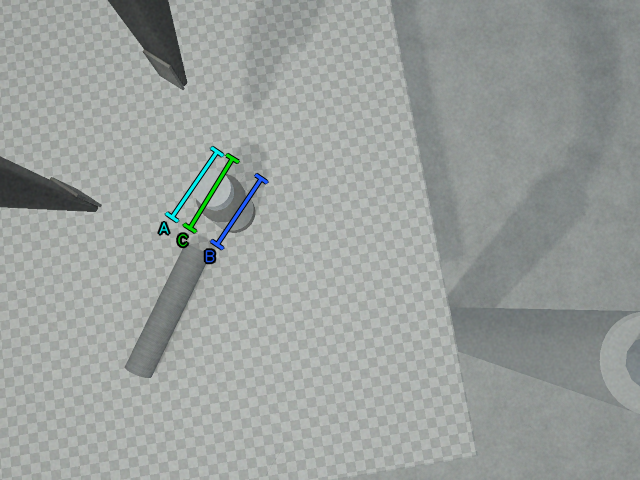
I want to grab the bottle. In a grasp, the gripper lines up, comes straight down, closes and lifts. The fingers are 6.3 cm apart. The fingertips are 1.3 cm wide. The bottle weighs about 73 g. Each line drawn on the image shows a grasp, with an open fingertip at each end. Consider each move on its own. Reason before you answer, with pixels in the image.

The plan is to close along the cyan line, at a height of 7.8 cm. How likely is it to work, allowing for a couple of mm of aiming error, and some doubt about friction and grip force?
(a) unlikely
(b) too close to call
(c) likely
Open fingertips: (172, 217) and (217, 151)
Way in: clear.
The fingers overlap it by 2.0 cm from their tips.
They meet a corner or a slope.
That's too steep for friction to hold.
Answer: a

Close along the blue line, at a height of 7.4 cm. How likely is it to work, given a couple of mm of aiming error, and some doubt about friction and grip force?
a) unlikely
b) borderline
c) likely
Open fingertips: (217, 244) and (261, 178)
Way in: clear.
The fingers overlap it by 0.5 cm from their tips.
They meet a corner or a slope.
That's too steep for friction to hold.
Answer: a
